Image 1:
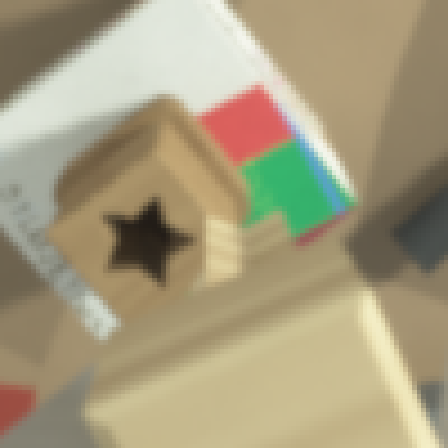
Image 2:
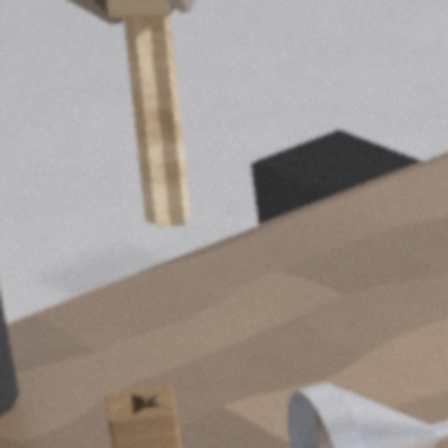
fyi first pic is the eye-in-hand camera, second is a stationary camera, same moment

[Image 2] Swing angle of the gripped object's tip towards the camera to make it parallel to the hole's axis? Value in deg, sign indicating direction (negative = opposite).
-2

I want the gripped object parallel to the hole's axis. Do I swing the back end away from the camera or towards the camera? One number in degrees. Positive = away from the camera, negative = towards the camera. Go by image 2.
-2

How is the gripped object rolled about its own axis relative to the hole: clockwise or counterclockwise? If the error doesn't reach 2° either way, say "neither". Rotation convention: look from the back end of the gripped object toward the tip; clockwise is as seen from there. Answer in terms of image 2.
Clockwise

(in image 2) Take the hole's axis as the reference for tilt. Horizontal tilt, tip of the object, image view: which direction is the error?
Left

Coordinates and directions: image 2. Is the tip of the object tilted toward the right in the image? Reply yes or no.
no

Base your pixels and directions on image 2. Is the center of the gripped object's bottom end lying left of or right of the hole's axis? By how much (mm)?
Right, 13 mm

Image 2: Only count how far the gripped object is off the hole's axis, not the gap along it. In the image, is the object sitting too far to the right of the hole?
Yes
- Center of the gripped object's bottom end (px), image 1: (248,262)
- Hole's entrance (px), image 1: (143,242)
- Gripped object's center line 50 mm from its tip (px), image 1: (269,376)
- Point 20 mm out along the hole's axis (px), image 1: (135,277)
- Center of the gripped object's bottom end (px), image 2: (168,221)
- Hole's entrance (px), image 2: (140,402)
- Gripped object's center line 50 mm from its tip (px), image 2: (147,19)
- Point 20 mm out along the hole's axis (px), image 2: (128,330)
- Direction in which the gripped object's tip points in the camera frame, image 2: [0.06, 0.90, 0.44]
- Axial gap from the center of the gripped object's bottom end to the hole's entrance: 47 mm
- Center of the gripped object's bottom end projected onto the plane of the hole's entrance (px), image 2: (194,397)
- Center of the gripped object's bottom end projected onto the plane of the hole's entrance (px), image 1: (241,185)
